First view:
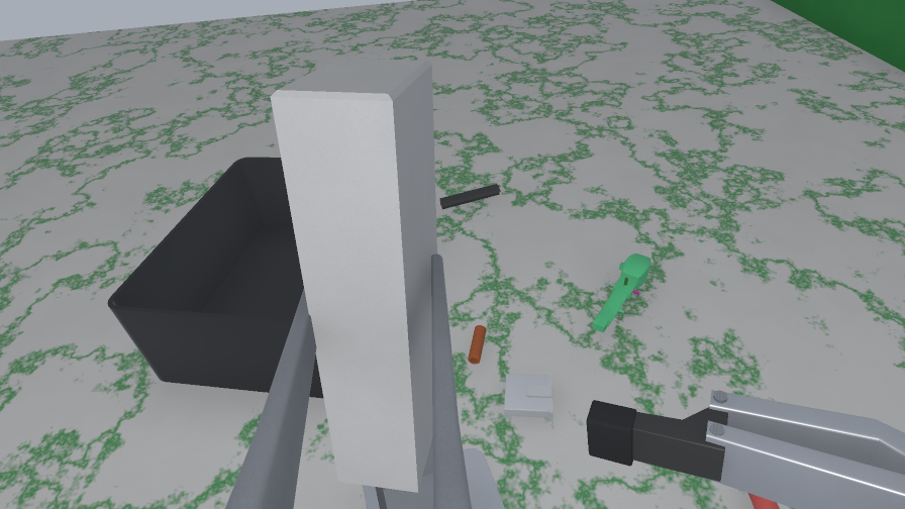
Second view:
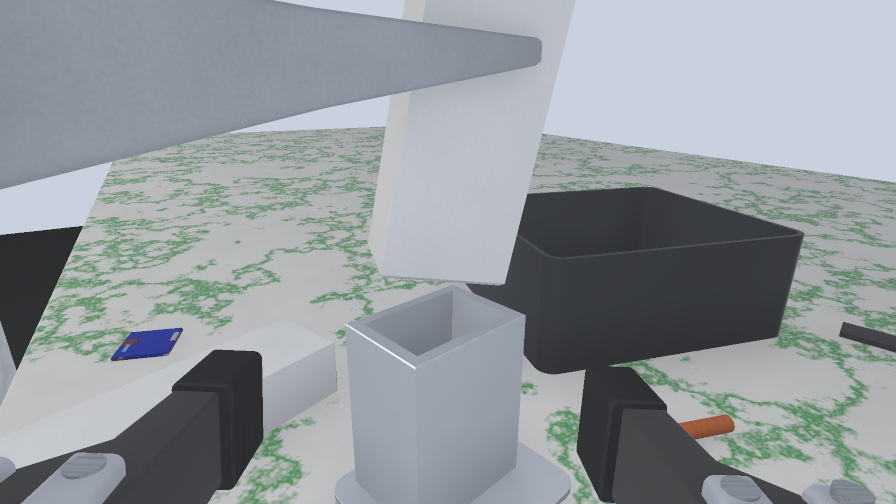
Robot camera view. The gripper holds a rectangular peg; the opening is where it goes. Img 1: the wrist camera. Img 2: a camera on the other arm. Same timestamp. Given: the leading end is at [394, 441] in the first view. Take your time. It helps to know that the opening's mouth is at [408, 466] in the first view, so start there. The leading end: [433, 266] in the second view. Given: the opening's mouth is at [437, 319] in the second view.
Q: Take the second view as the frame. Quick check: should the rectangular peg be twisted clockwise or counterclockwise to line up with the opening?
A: counterclockwise

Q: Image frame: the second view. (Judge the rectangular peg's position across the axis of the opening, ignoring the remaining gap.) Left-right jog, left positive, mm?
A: -1.3 mm

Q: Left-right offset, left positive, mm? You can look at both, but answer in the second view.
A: 1.3 mm

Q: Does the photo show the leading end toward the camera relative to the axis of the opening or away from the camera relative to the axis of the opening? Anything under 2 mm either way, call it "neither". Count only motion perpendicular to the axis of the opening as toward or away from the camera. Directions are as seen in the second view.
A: Away

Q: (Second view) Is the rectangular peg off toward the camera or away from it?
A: away

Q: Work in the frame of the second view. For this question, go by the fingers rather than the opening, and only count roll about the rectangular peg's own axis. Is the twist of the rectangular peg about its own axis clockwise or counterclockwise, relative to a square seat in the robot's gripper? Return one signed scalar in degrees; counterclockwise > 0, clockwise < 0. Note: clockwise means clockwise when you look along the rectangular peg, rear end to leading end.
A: -12

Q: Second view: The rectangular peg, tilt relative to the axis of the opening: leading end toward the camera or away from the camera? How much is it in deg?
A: Toward, 1 degree
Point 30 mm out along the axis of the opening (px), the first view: [397, 421]
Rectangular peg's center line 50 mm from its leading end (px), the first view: [383, 330]
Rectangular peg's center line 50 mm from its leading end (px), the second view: [464, 112]
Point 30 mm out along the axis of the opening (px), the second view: [437, 233]
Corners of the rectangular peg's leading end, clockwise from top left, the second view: [371, 248], [473, 257], [499, 285], [383, 277]
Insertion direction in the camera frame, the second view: [-0.01, 0.94, 0.33]
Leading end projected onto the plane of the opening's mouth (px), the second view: [433, 315]
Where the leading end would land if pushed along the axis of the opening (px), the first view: [401, 466]
